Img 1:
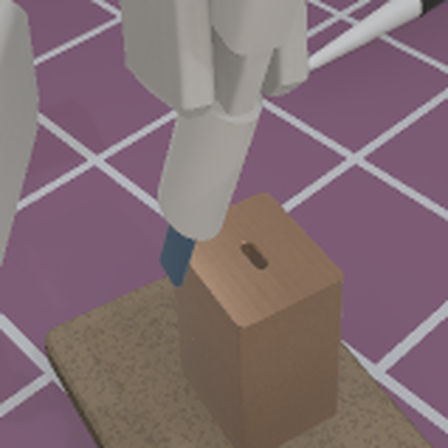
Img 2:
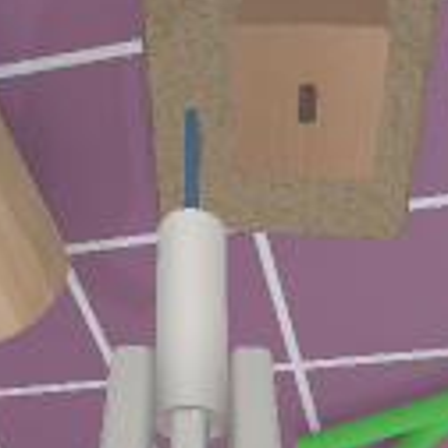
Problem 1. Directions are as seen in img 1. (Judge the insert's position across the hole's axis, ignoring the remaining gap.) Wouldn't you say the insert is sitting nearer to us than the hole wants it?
Yes
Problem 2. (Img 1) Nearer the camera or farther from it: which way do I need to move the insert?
Farther from it.
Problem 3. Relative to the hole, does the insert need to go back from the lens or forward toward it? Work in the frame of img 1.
Back from the lens, 5.5 mm.
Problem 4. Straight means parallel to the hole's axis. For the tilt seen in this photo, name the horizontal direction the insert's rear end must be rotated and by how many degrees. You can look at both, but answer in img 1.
Left, 12°
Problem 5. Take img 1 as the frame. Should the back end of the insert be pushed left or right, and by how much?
Left, 12°
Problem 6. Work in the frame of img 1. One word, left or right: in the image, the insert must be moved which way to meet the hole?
right
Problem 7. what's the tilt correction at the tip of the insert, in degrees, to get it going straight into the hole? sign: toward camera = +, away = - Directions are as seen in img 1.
+13°
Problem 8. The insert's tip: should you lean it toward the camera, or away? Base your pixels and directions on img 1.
toward
